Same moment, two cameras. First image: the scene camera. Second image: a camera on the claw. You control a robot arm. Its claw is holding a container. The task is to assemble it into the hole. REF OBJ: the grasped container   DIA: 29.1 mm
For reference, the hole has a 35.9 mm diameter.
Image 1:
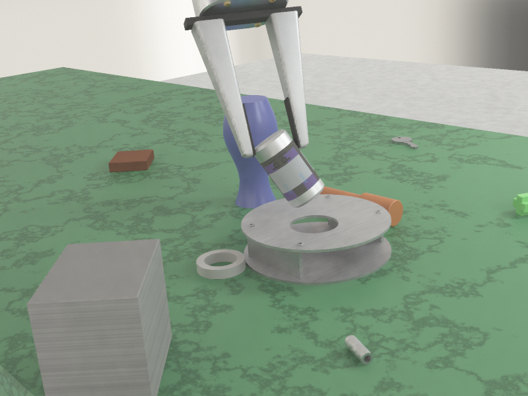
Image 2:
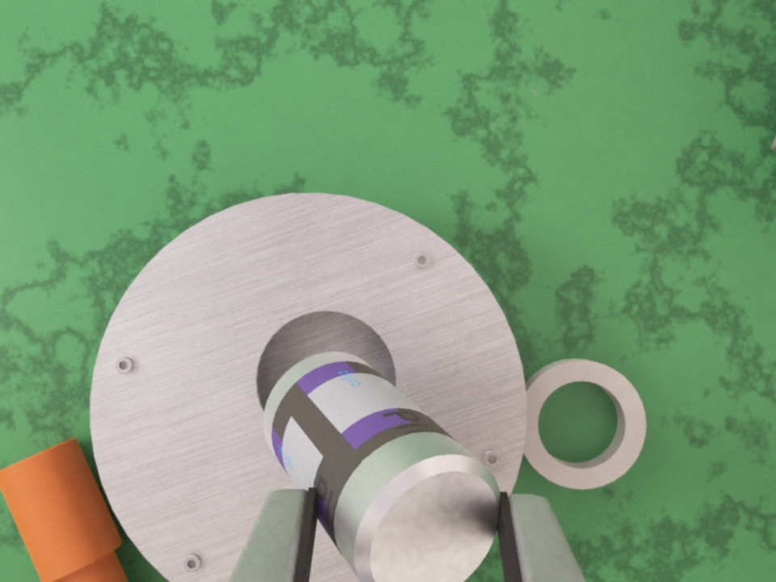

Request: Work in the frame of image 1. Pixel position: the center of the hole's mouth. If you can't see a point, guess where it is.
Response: (314,223)
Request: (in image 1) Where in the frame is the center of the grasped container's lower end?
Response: (309,197)
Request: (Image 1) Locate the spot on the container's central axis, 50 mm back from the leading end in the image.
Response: (269,142)
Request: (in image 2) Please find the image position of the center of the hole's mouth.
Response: (326,381)
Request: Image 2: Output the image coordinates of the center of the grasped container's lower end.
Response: (321,407)
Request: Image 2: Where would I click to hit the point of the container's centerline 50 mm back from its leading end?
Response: (428,528)
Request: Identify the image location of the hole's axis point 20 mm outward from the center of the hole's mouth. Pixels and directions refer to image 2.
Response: (317,390)
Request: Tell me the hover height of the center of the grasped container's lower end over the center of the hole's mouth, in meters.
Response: 0.0195 m
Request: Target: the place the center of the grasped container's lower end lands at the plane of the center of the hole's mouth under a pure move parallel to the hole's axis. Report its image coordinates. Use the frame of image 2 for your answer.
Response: (329,397)
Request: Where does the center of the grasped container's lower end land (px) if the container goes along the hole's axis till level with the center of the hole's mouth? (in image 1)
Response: (310,222)
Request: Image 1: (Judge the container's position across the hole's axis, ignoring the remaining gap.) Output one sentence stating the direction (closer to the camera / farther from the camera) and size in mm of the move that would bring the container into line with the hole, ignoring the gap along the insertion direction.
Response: Move it 3.4 mm closer to the camera.
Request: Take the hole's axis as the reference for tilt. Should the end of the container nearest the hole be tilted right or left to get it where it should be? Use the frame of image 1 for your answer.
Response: left
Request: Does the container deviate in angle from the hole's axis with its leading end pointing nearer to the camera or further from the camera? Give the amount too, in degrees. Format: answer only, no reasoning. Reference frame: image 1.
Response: nearer, 6°
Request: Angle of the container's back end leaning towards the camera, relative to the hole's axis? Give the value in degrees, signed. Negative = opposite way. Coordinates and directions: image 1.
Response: -6
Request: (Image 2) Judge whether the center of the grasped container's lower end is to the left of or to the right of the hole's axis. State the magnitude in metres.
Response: right, 0.0009 m
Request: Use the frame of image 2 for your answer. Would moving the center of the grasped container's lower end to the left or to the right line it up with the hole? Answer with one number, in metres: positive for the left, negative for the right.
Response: 0.0009
